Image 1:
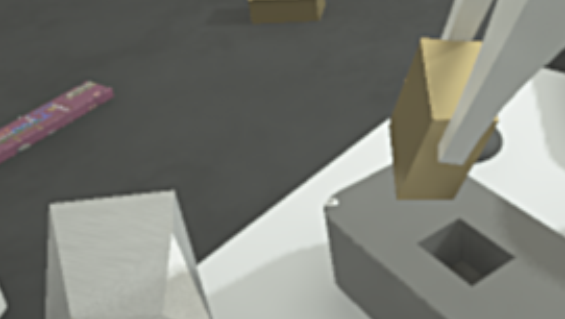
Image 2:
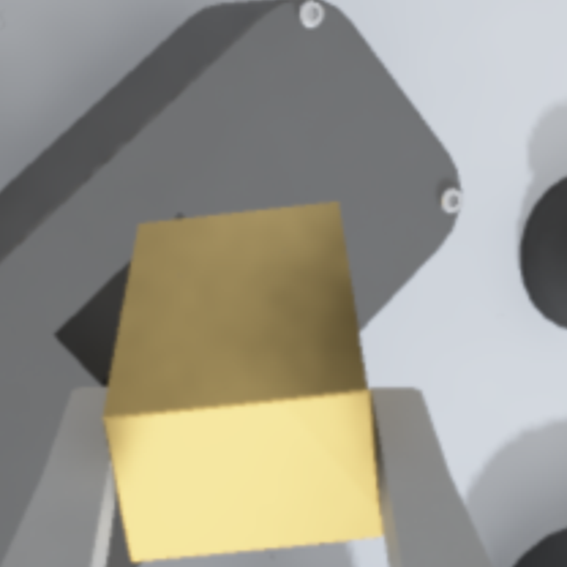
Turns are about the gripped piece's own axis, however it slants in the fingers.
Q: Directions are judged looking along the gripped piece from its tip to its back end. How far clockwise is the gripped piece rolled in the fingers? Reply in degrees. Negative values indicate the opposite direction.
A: +7

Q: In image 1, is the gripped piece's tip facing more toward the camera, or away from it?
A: away

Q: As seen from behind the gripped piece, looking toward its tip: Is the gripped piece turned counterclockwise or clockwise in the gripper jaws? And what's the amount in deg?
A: counterclockwise, 7°
